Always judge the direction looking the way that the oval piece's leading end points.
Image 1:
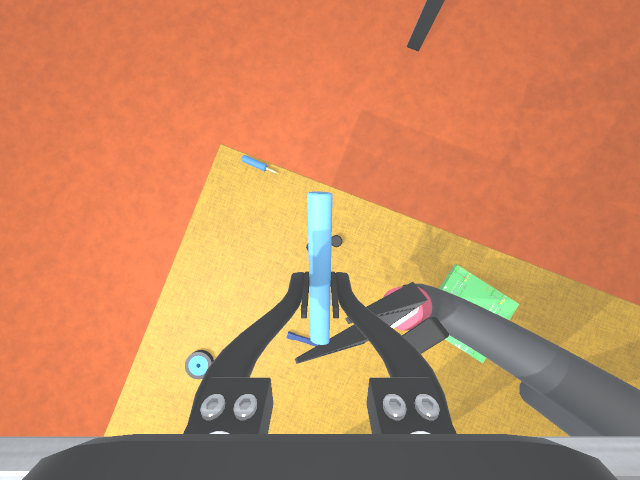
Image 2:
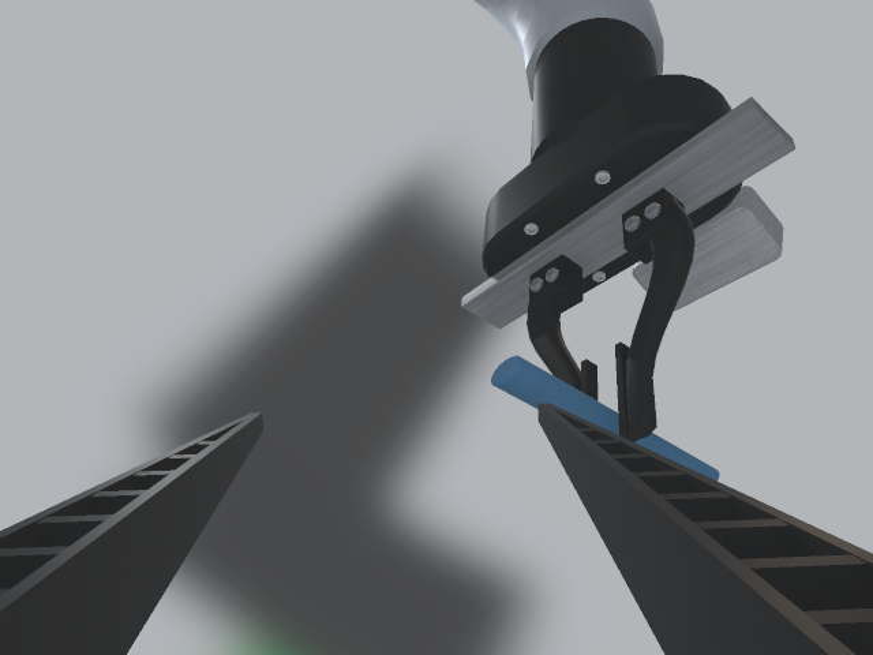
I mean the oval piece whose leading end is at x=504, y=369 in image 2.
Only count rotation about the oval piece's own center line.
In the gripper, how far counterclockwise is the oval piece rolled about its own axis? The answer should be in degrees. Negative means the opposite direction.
-13
